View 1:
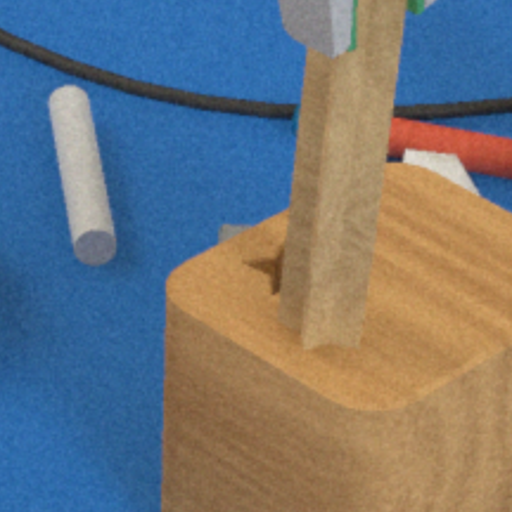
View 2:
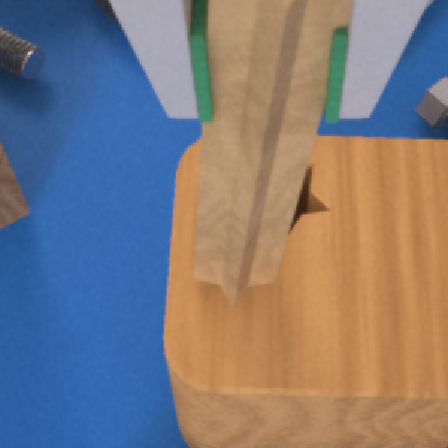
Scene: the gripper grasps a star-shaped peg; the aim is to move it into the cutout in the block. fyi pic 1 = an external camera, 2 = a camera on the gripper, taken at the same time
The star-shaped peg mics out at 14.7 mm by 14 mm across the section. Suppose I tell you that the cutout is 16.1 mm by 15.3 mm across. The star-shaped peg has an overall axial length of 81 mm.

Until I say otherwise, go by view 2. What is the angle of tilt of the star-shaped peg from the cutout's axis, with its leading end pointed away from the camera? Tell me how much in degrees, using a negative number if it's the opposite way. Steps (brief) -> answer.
If it were straight, the star-shaped peg would be seen about 24° from end-on
It's seen about 23° from end-on
Its rear end leans 24 - 23 = 1° toward the camera, so its leading end points away from the camera
Answer: +1
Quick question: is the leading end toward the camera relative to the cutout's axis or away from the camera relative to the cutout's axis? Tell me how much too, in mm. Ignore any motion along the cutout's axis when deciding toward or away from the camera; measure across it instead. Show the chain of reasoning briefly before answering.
View 2: leading end at [234, 268], cutout at [287, 195]
View 1: leading end at [323, 328], cutout at [295, 268]
Let g be the gap along the axis, d the offset away from view 2's camera, and s the offset to the right in view 2
s ≈ -8.7 mm
In view 2 it looks -14.3 mm out along the axis: 0.48 g + 0.87 d + 0.05 s = -14.3
In view 1 it looks -9.4 mm out along the axis: 0.83 g + 0.4 d + 0.39 s = -9.4
Solving: g = 0.6 mm, d = -16.3 mm
Answer: toward, 16.3 mm
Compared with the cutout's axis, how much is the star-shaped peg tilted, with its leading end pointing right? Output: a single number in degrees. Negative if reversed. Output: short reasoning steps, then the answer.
Leading end at [234, 268]
50 mm back along its center line: [258, 119]
If it were straight, that would be at [238, 112]
The difference has a component of 21.2 px right
At about 7.64 px/mm, that's 21.2 / 7.64 = 2.8 mm
Its rear end leans asin(2.8 / 50) = 3° that way, so its leading end points left
Answer: -3
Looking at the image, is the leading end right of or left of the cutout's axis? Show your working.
Leading end at [234, 268], cutout at [287, 195]
Gap along the axis ≈ 0.6 mm
Pushed straight in, it lands at [234, 269]
Its miss has a component of 46.7 px left
Scale that way ≈ 5.34 px/mm
Offset = 46.7 / 5.34 = 8.7 mm
Answer: left
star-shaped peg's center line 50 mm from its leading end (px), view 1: [357, 57]
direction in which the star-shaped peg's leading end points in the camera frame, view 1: [-0.13, 0.79, 0.60]
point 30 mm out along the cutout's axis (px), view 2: [299, 106]
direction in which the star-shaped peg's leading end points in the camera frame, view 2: [-0.10, 0.49, 0.86]
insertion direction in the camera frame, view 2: [-0.04, 0.51, 0.86]
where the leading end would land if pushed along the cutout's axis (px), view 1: [323, 331]
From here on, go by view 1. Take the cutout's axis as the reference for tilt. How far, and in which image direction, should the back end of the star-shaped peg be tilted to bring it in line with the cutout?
3° to the left
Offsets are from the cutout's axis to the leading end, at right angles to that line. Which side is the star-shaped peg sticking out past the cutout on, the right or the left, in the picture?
right
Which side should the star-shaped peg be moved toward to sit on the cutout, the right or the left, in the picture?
left
